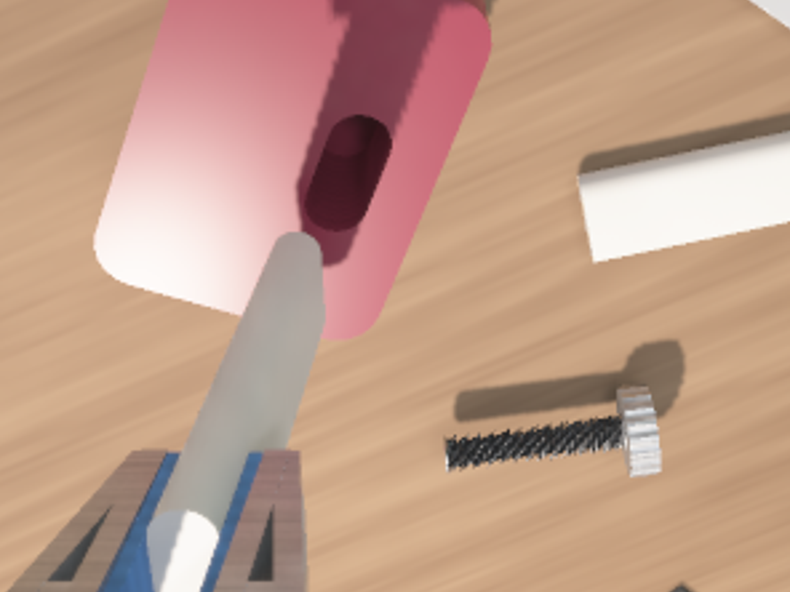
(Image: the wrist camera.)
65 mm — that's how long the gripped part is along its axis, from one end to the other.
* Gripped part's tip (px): [299, 285]
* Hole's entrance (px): [348, 174]
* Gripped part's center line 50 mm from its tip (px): [221, 492]
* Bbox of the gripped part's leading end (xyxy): [272, 232, 325, 336]
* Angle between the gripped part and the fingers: 0°
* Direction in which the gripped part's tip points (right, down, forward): [0.00, -0.35, 0.93]
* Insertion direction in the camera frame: [-0.10, -0.39, 0.92]
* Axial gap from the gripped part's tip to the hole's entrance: 10 mm
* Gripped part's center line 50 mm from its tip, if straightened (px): [264, 504]
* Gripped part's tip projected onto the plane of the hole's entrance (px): [304, 253]
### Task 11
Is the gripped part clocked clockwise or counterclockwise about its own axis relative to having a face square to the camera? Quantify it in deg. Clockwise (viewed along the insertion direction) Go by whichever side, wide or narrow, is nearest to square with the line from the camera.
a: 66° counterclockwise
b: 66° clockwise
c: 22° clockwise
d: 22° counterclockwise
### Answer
d
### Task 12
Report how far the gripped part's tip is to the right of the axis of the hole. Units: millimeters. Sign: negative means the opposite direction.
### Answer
-5
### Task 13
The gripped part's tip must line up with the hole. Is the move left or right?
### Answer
Right
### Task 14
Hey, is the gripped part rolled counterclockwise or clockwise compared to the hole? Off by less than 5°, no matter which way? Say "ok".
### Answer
Counterclockwise
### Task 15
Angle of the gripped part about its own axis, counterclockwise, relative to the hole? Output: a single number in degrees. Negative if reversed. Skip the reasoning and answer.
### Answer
23
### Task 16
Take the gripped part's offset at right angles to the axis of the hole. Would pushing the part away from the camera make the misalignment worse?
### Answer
Yes
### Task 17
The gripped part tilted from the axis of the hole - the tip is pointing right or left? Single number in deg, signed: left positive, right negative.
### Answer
-6
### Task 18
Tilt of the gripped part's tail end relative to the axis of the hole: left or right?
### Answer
Left
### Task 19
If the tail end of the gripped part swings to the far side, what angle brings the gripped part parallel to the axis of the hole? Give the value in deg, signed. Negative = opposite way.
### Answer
1
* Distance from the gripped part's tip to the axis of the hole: 17 mm
